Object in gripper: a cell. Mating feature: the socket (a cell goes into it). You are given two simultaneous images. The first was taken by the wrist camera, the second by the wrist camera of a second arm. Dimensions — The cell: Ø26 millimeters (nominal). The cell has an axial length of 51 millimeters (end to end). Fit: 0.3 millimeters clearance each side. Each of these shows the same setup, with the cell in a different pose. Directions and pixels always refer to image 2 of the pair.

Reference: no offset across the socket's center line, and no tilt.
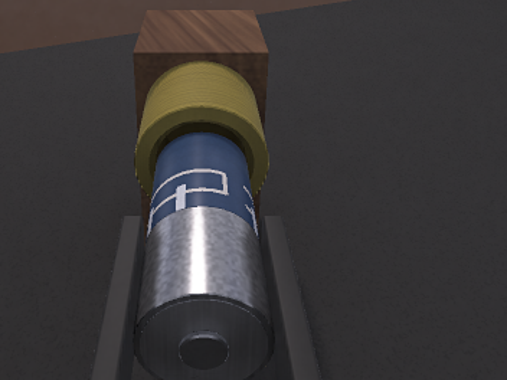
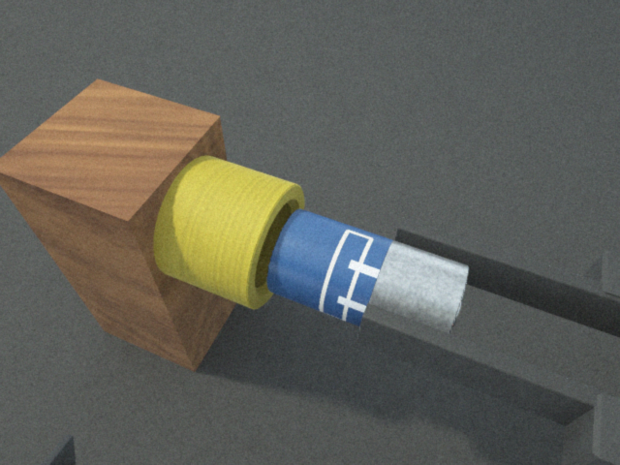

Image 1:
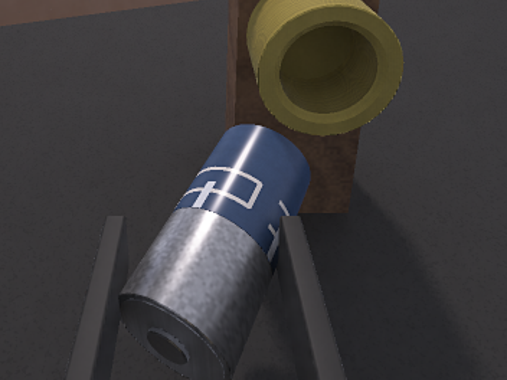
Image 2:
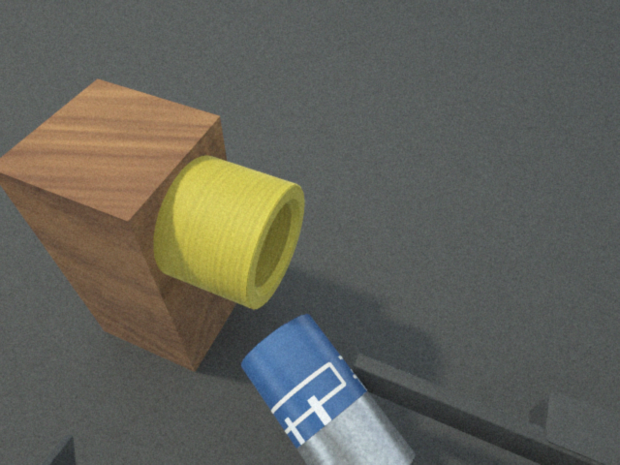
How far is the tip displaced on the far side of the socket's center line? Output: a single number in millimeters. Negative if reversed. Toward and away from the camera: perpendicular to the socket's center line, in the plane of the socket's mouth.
12
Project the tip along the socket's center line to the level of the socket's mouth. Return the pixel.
(257, 332)
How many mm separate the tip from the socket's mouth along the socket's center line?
6 mm

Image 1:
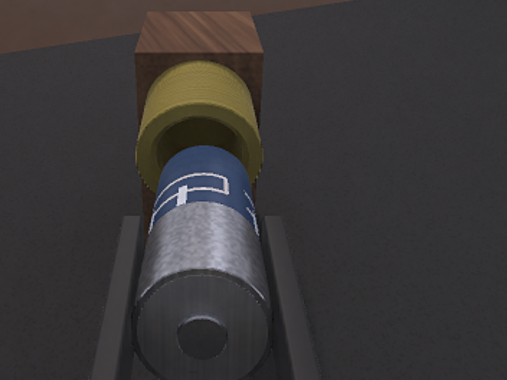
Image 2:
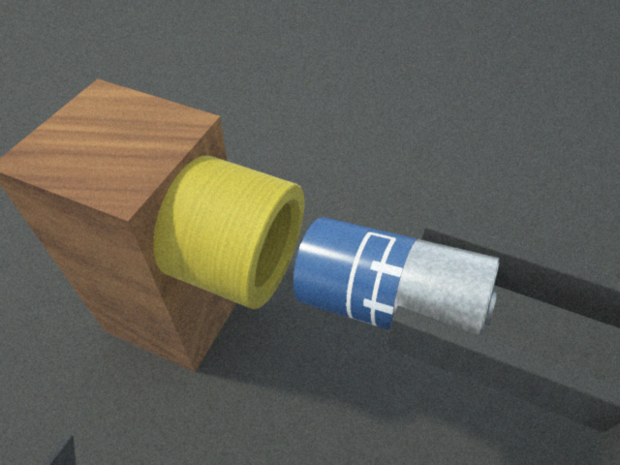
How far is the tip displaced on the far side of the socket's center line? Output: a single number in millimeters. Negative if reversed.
2
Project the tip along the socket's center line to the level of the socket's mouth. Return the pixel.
(281, 248)
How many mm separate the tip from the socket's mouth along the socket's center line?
10 mm
